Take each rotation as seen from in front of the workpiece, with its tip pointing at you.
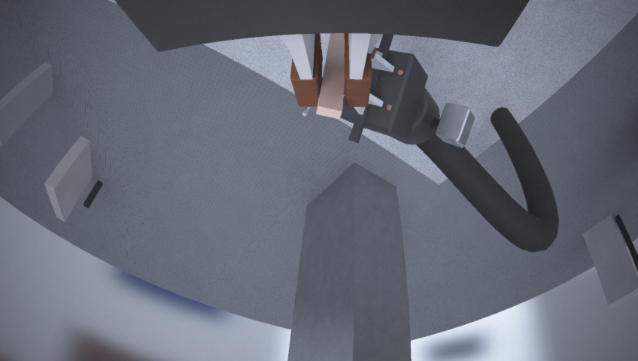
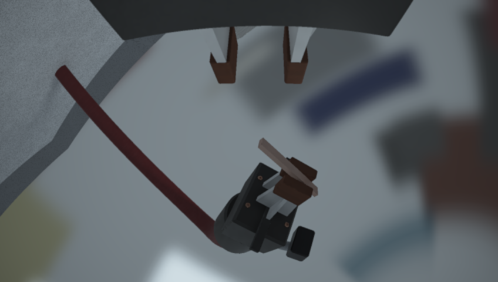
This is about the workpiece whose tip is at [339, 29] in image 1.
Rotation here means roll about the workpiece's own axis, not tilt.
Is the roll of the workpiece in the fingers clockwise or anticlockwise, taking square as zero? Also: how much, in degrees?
anticlockwise, 14.4 degrees
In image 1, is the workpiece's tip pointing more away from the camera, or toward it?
away
